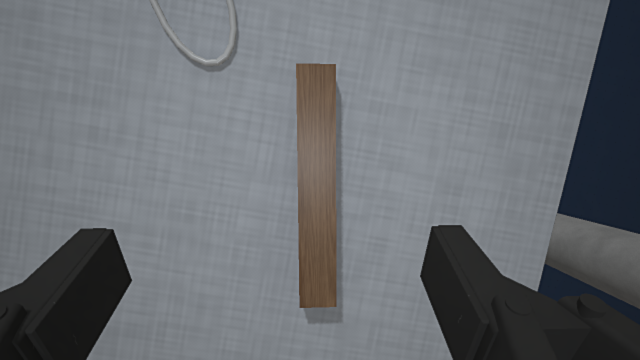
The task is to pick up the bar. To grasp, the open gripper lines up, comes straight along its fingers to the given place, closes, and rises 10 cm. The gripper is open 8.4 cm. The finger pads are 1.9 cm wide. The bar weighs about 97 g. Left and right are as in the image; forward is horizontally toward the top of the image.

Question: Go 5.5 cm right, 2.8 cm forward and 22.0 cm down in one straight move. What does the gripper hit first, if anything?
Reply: The bar
